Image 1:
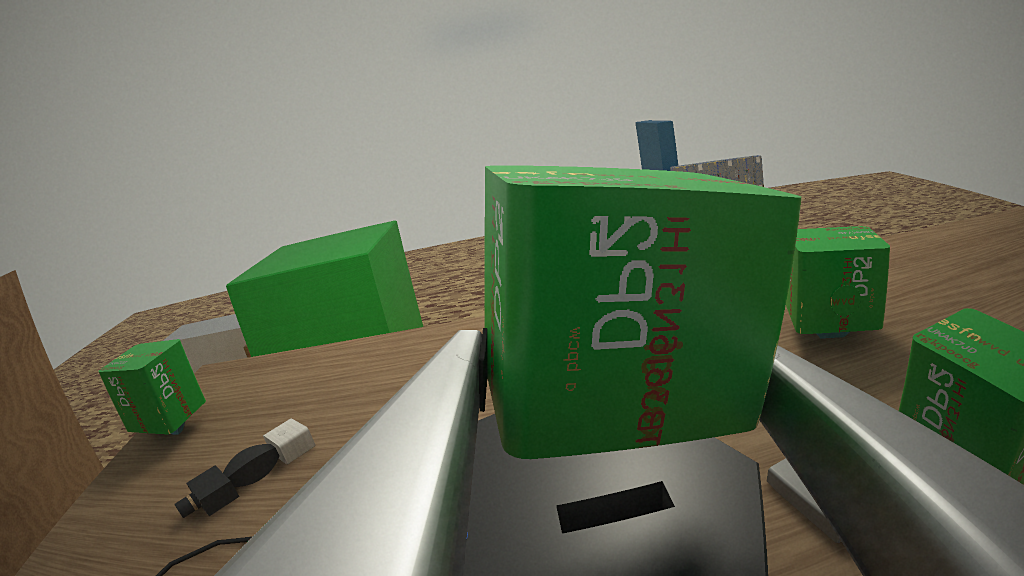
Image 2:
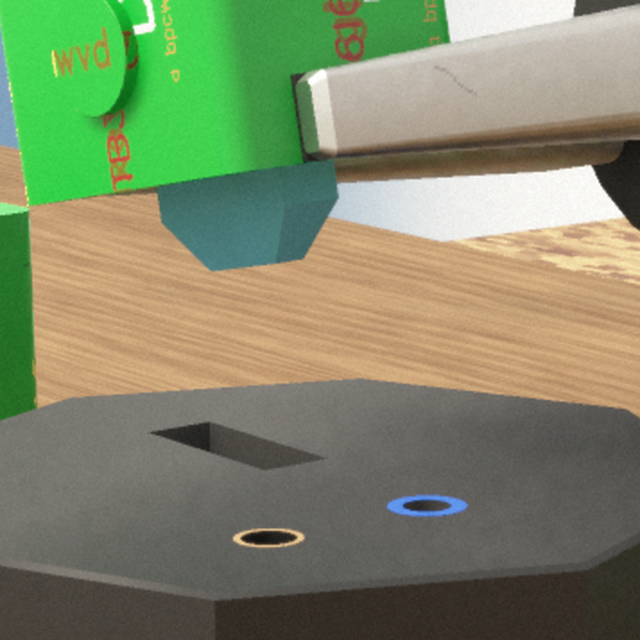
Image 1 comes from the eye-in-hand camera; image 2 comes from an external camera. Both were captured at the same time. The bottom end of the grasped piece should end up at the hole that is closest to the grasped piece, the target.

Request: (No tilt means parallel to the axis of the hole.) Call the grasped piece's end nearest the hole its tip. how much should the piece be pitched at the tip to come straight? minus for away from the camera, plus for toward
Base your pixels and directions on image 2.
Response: -9°

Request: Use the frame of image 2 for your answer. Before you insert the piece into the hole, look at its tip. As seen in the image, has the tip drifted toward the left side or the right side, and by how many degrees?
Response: The right side, 7 degrees

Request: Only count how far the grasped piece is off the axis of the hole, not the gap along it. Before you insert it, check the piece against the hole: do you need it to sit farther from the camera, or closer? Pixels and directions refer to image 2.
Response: Closer

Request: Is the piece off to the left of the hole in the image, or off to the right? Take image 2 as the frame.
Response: It's off to the right.

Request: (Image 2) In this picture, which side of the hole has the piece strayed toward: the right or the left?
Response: It has strayed toward the right.
